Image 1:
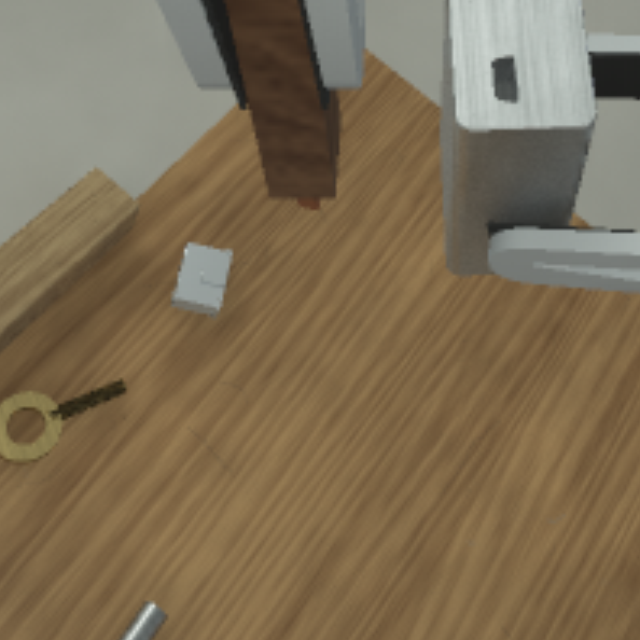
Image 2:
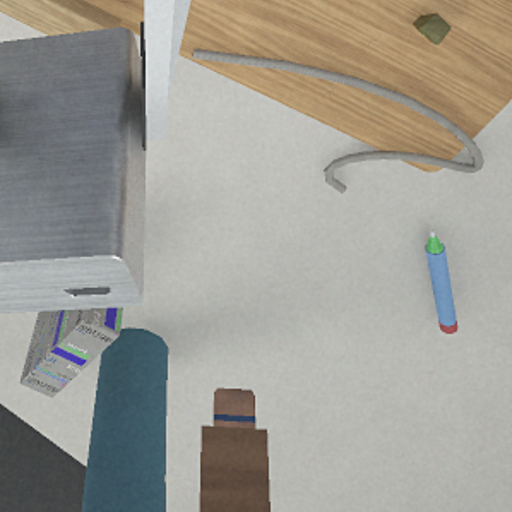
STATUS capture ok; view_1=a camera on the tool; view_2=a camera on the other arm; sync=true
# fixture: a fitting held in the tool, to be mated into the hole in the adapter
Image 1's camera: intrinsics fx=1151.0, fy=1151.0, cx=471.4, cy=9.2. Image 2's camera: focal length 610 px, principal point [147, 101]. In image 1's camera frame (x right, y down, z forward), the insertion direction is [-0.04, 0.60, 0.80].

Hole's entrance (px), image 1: [505, 78]
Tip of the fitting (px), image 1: [311, 188]
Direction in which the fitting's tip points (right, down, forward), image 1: [-0.02, 0.65, 0.76]
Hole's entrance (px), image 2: [88, 292]
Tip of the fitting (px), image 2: [234, 390]
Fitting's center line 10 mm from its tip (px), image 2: [234, 447]
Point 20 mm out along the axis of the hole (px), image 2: [78, 414]
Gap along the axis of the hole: 10.1 mm
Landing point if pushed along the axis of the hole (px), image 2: [230, 338]
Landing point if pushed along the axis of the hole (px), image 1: [316, 222]
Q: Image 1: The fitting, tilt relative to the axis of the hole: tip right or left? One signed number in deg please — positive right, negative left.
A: 1
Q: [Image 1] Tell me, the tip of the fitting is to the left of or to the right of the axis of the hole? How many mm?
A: 27.6 mm left
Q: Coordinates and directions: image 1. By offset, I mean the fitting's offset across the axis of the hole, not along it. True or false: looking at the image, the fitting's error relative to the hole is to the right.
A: False
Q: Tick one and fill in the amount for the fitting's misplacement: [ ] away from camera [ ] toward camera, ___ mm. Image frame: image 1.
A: Toward camera, 24.2 mm
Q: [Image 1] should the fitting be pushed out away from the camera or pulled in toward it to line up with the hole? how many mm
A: pushed out away from the camera, 24.2 mm
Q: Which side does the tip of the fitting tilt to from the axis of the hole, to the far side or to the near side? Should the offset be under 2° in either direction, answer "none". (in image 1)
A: Near side
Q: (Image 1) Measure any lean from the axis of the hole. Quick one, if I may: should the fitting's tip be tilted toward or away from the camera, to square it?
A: Away
